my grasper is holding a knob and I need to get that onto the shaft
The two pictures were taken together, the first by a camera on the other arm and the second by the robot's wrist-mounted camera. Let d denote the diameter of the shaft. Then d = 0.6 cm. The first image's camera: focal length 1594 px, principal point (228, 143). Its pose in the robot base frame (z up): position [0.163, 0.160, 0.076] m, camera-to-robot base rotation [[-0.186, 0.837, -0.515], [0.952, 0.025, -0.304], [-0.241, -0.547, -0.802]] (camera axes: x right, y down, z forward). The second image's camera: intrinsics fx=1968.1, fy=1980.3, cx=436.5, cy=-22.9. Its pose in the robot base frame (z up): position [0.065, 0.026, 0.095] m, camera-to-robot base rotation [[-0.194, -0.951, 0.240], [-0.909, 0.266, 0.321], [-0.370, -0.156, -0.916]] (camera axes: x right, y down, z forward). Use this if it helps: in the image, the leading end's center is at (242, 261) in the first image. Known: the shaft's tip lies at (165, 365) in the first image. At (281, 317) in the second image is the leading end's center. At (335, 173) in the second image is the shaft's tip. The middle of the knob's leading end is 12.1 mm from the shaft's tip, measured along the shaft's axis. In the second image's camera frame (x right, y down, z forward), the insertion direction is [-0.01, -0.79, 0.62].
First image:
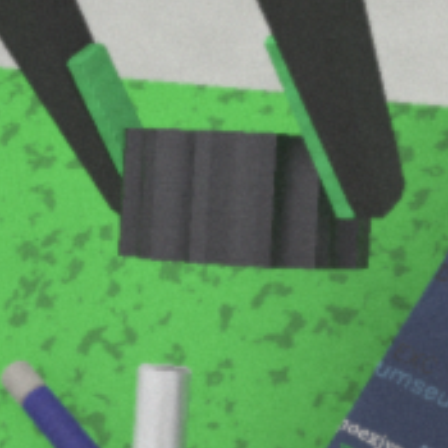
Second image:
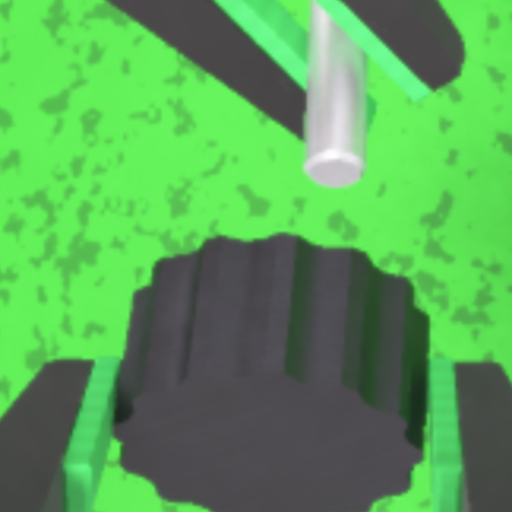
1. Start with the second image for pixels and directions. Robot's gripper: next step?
Tilt the knob's tail end 3° to the right and 4° further from the camera, pivoting on its leading end. Move the knob 4.7 mm to the right and 6.4 mm nearer to the camera. Then slide it straight on.
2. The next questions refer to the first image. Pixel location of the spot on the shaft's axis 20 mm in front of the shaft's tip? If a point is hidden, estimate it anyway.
(177, 185)
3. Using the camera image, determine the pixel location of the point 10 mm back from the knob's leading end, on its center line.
(247, 172)
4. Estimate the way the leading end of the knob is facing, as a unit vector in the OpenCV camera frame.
[-0.05, 1.00, -0.03]
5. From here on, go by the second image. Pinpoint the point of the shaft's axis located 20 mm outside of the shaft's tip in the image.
(330, 363)
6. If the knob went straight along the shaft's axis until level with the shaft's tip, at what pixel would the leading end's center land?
(285, 207)
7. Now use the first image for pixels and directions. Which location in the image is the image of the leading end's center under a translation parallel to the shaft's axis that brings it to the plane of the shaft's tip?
(235, 369)
